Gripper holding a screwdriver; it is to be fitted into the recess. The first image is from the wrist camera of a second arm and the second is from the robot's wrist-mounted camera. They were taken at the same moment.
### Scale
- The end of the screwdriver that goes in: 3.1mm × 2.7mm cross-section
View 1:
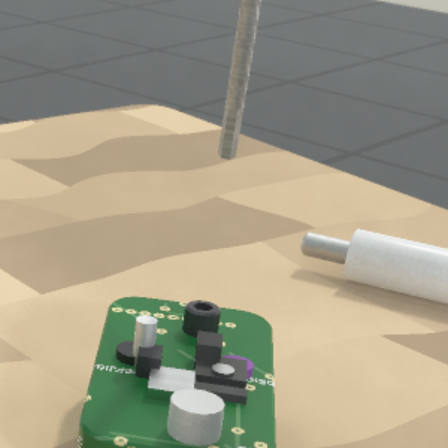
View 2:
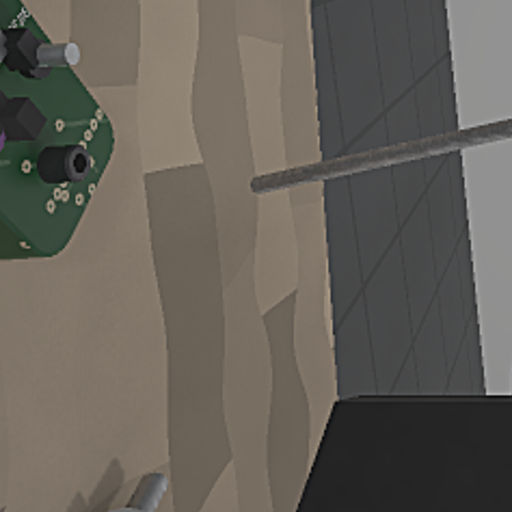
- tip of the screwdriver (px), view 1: [226, 155]
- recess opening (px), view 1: [203, 306]
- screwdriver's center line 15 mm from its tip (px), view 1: [238, 79]
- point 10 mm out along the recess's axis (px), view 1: [210, 253]
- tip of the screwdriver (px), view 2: [255, 186]
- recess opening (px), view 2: [80, 163]
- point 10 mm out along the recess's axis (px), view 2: [143, 159]
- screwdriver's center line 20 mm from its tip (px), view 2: [361, 161]
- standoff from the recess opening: 25.2 mm
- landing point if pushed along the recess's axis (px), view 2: [102, 195]
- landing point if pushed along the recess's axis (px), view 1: [208, 289]
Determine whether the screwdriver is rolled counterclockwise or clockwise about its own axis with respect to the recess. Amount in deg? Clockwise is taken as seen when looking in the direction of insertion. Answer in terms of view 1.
Unclear from this view: somewhere between 26° clockwise and 8° counterclockwise. A closer look or another angle would help.
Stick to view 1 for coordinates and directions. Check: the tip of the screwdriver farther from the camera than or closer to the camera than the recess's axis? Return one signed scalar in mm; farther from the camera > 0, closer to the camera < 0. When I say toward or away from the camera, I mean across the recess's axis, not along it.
8.0
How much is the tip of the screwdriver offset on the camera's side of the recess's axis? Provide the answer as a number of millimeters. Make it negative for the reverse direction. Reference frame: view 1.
-8.0
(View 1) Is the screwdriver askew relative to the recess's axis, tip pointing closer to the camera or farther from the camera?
farther
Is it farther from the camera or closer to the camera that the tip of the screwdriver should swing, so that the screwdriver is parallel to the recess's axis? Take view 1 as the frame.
closer
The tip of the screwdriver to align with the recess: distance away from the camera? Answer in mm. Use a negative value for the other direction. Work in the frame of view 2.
-5.7
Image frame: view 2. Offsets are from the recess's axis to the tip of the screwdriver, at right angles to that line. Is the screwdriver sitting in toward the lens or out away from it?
out
